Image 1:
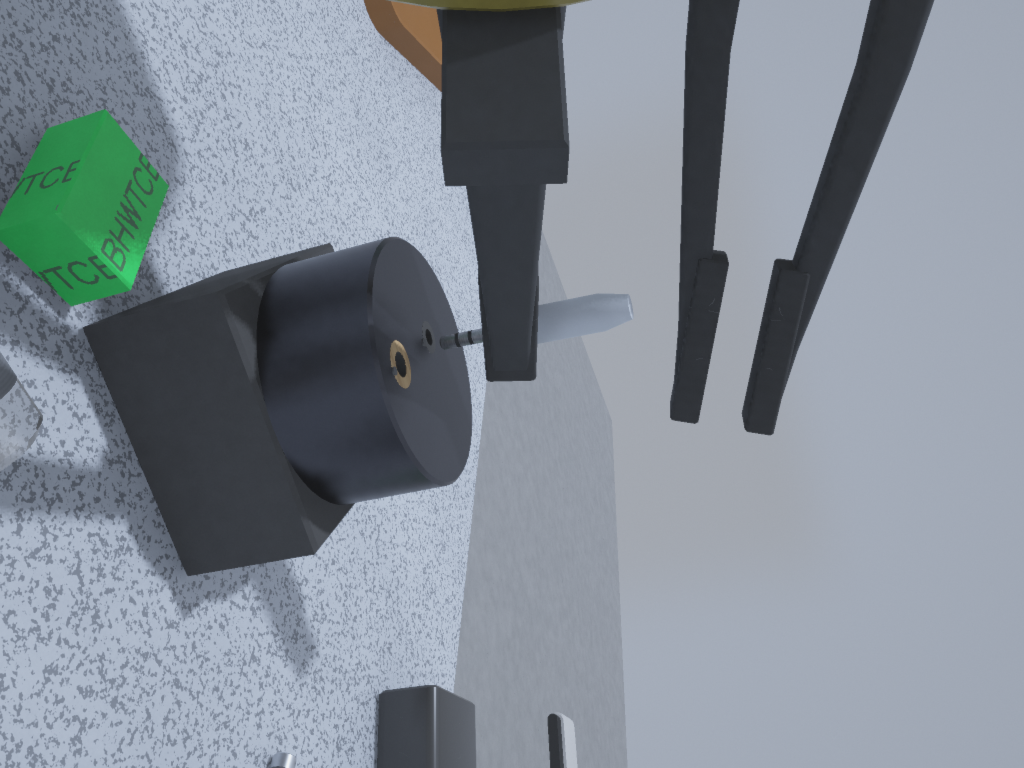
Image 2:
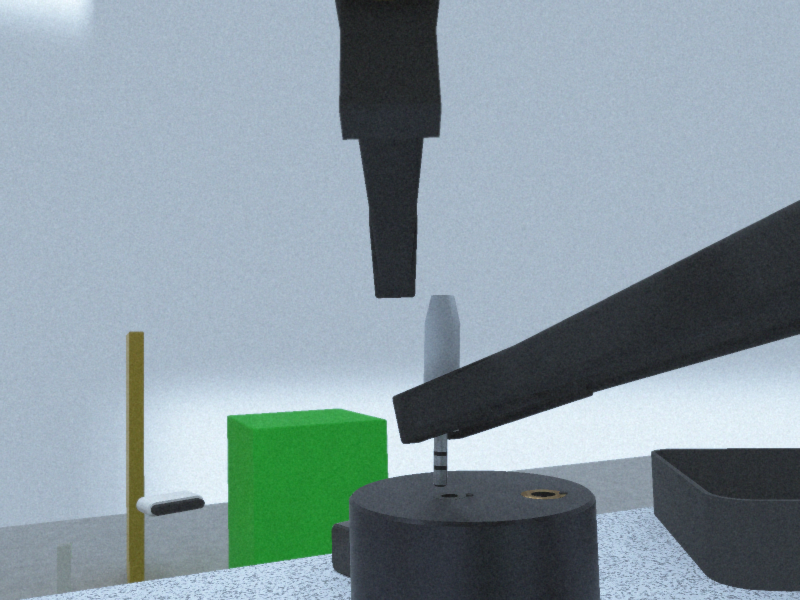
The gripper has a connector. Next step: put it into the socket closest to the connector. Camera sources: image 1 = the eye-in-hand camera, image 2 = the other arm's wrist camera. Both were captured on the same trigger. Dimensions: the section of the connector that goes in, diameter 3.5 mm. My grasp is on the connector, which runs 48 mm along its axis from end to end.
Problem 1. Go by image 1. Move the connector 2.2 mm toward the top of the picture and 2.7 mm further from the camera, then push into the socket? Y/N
No. That move goes the wrong way. Swing the connector's rear end 2 degrees further from the camera, pivoting on its tip. Move the connector 2.2 mm toward the top of the picture and 2.7 mm nearer to the camera. Then push it straight in.
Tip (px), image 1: [441, 343]
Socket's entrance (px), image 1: [428, 337]
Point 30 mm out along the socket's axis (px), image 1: [544, 310]
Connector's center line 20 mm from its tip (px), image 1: [517, 328]
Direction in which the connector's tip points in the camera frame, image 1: [-0.94, 0.16, 0.28]
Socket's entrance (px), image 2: [449, 496]
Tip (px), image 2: [440, 486]
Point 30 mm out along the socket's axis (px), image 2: [445, 374]
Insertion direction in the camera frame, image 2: [0.03, 1.00, -0.06]
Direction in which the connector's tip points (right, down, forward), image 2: [-0.02, 1.00, -0.09]
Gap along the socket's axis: 1.9 mm
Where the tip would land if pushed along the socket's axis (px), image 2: [440, 493]
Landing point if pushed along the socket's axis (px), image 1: [434, 344]
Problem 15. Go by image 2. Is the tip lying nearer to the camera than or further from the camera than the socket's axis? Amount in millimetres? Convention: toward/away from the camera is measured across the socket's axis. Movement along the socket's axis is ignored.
2.7 mm further
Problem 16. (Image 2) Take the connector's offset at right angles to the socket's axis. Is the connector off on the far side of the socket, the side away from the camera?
Yes
